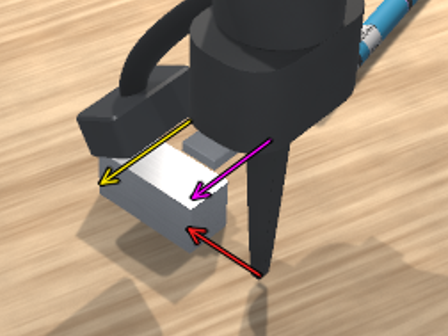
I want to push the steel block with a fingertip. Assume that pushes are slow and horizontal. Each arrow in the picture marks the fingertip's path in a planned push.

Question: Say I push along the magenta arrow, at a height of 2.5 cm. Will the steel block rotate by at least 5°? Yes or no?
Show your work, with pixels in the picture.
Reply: The push goes from (269, 140) to (193, 197).
In the picture, it goes mostly left.
The center of mass is at (162, 187). Projected to the push's height, it's at (162, 175).
The push's line passes below the center of mass.
Pushing left, below the center of mass, turns it clockwise.
Answer: Yes
